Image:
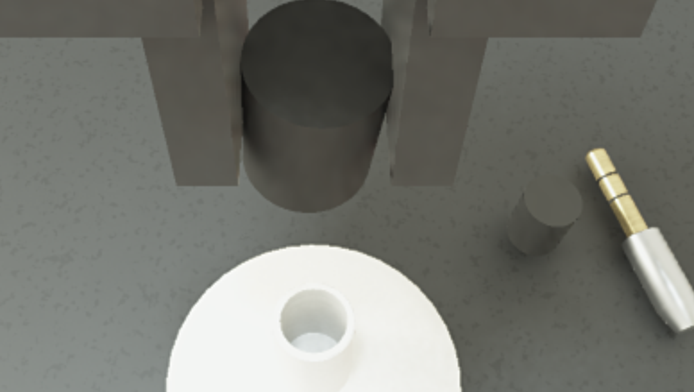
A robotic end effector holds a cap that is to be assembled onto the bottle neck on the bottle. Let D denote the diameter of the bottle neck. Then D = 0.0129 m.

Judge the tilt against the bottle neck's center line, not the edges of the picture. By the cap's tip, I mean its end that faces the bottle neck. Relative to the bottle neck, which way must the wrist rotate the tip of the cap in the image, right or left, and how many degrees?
Right, 4 degrees

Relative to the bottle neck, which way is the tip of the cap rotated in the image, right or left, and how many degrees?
Left, 4 degrees

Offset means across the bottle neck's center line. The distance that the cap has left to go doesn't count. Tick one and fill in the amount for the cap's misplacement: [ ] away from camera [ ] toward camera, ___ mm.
Away from camera, 7.9 mm

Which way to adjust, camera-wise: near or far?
Near.

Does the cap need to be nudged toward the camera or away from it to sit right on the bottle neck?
Toward it

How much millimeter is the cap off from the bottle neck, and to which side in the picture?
0.8 mm to the left

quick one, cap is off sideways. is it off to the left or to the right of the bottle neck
to the left

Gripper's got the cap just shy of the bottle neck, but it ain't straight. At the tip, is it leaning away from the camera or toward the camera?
Away

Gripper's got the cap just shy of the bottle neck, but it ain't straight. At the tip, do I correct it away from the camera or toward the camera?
Toward

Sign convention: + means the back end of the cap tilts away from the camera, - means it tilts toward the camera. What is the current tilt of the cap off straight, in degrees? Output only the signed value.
-7
